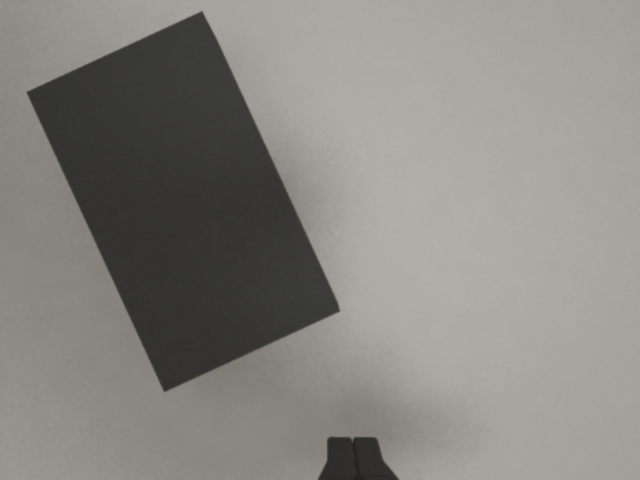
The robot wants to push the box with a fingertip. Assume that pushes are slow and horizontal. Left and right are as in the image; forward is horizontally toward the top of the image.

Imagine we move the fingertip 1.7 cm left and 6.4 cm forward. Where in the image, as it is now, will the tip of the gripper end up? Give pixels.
(294, 246)

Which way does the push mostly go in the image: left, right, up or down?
up

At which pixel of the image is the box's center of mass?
(192, 204)

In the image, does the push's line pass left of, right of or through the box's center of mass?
Right of it

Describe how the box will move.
It slides, and turns counterclockwise by about 15° (seen from above).

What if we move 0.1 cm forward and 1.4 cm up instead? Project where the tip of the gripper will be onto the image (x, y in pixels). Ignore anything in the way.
(355, 476)
